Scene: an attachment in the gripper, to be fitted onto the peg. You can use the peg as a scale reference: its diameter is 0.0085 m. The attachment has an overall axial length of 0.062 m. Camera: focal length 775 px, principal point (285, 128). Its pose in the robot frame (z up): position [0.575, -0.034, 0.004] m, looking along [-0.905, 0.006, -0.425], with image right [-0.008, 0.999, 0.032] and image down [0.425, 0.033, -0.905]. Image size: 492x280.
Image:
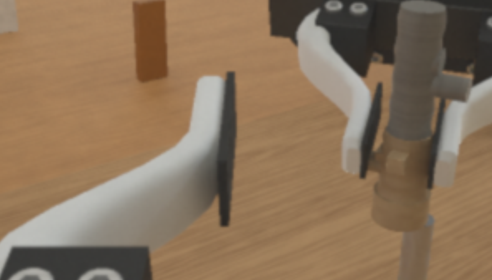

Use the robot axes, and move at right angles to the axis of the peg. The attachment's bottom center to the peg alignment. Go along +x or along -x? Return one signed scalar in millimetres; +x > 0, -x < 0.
0.0

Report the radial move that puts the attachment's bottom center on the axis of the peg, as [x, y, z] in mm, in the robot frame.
[0.0, 5.9, 0.0]

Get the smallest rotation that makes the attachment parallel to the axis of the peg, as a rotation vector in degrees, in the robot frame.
[0, 0, 0]

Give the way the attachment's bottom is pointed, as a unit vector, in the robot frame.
[0.00, 0.00, -1.00]

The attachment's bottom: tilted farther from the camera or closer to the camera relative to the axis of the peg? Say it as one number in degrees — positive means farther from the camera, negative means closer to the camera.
+0.1
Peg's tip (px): (419, 218)
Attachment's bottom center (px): (399, 217)
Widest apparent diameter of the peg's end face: 30 px
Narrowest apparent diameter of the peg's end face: 15 px
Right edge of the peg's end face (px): (434, 220)
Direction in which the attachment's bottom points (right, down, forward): [-0.04, 0.90, 0.43]
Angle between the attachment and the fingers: 73.7 degrees
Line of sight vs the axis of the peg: 59.1 degrees

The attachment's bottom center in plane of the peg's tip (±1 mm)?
Yes
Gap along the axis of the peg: 0.2 mm
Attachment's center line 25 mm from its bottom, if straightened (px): (407, 138)
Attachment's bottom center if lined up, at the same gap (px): (419, 218)
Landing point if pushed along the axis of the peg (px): (399, 218)
